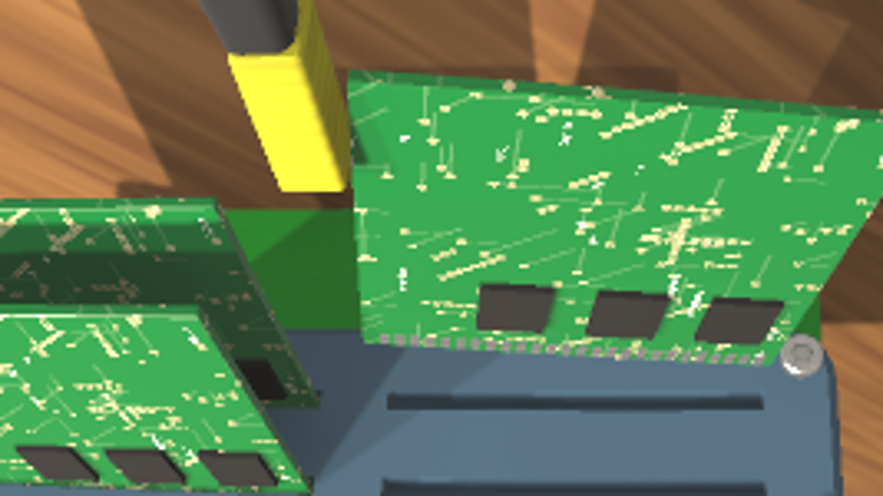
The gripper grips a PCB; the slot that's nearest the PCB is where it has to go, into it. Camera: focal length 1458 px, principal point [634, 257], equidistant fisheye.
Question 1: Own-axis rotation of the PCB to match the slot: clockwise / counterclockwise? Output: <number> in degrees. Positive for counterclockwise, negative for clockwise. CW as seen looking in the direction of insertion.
0

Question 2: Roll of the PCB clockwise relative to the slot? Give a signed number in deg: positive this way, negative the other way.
0

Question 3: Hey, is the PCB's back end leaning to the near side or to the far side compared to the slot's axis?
near side

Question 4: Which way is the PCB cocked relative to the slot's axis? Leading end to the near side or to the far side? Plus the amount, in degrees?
far side, 4 degrees

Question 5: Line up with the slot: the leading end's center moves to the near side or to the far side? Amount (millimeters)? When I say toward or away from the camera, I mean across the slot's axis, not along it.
far side, 2 mm

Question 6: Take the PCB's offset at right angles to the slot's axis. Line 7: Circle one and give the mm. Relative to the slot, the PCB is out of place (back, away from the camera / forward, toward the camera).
Forward, toward the camera, 2 mm

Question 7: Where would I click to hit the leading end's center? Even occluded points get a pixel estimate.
[569, 350]

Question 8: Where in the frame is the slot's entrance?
[574, 401]

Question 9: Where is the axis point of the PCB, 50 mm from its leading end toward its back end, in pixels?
[620, 177]

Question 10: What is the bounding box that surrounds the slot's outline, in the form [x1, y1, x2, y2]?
[386, 390, 764, 410]

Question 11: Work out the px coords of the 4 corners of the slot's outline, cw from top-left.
[388, 390], [763, 391], [764, 410], [386, 409]

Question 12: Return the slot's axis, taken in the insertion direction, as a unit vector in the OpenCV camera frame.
[0.00, 0.46, 0.89]

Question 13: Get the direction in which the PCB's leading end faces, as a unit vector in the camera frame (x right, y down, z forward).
[-0.15, 0.41, 0.90]

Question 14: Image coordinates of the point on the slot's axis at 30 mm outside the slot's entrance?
[565, 316]

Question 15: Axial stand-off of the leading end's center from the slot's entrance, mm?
23 mm

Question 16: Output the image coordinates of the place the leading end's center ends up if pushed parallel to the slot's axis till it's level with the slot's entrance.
[575, 412]
